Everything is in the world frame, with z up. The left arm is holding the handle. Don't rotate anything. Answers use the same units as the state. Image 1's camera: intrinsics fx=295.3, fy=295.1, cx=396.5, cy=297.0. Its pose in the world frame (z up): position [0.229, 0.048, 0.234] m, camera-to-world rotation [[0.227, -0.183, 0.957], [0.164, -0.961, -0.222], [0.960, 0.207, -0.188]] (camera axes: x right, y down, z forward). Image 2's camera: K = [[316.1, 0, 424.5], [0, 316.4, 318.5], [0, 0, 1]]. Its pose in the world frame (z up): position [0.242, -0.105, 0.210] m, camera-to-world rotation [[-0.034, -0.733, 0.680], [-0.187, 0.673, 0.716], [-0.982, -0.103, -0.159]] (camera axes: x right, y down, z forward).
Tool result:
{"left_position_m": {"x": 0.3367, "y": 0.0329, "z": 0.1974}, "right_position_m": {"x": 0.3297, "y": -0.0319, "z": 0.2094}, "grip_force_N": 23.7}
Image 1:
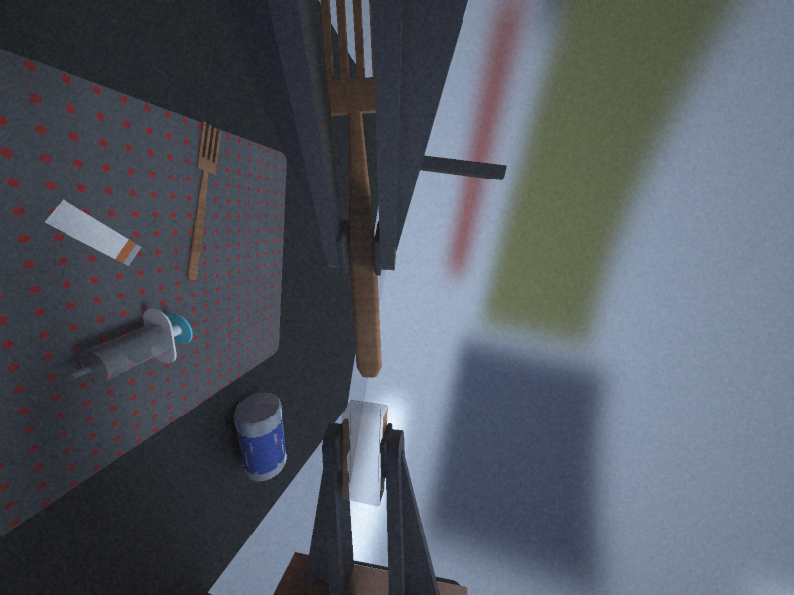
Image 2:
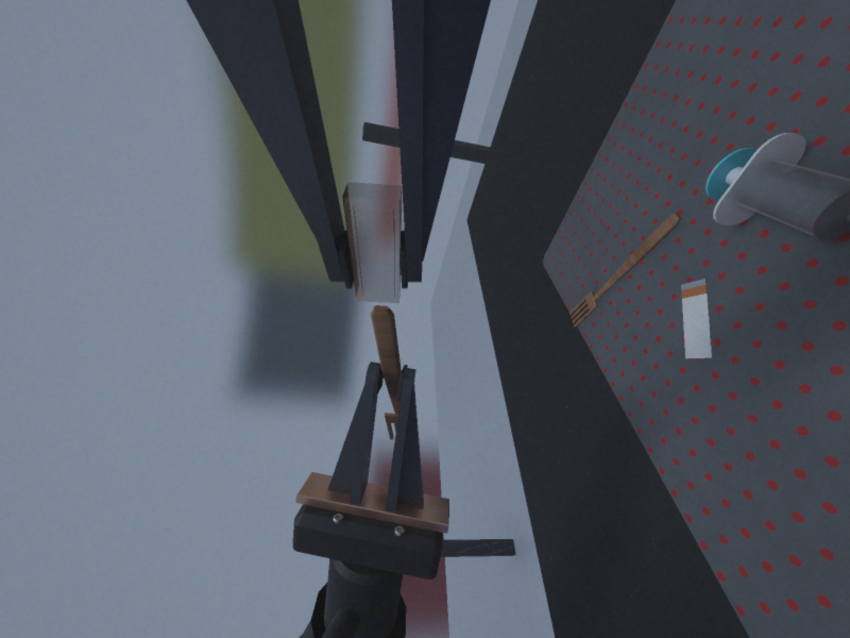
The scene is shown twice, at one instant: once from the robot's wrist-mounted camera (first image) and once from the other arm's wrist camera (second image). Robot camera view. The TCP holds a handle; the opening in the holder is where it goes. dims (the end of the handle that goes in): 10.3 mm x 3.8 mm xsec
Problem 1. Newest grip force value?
23.7 N

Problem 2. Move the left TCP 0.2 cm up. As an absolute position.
{"x": 0.3367, "y": 0.0329, "z": 0.1994}

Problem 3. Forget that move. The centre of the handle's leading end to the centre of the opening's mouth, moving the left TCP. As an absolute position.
{"x": 0.3322, "y": 0.0214, "z": 0.1990}
